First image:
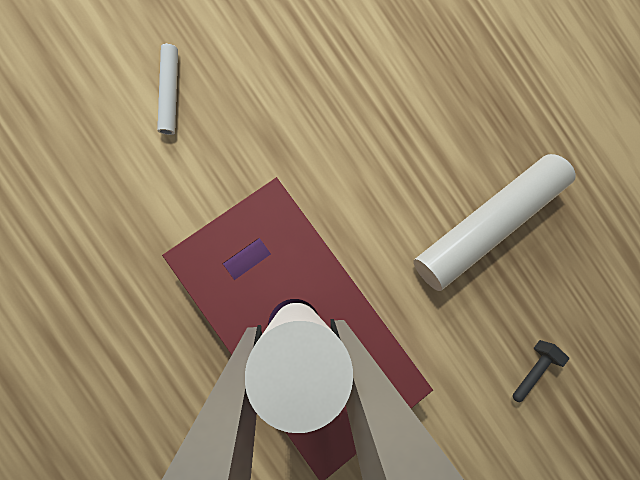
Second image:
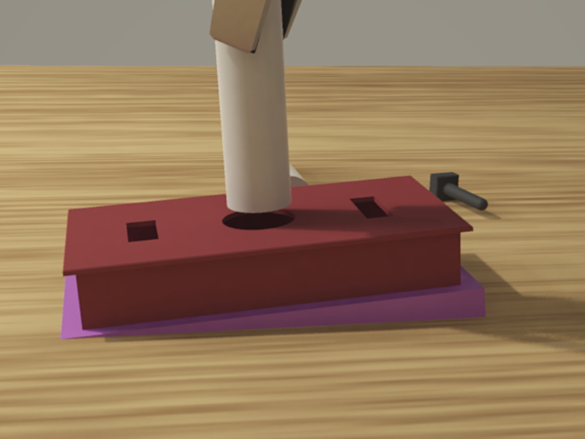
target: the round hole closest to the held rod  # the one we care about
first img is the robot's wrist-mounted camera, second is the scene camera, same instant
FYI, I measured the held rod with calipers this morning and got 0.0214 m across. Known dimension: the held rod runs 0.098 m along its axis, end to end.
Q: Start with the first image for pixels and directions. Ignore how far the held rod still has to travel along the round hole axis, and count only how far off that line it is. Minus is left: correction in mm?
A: -0.9 mm
